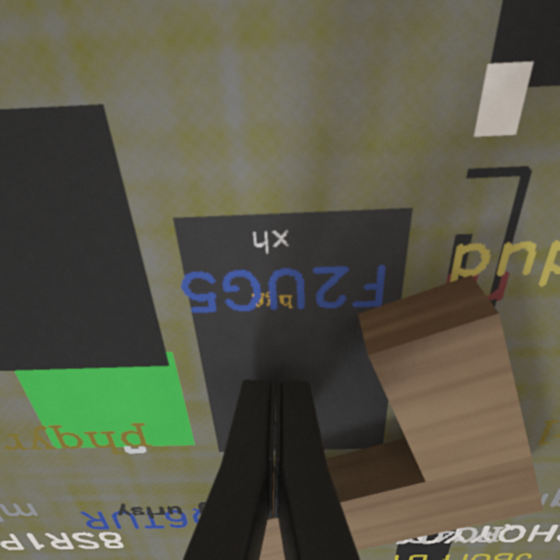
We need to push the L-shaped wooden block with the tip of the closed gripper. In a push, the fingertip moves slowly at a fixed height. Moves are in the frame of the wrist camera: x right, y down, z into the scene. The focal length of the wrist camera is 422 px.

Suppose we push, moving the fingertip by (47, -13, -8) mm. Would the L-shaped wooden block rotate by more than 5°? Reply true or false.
true

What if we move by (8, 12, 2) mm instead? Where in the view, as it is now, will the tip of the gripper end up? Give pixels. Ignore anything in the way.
(310, 460)
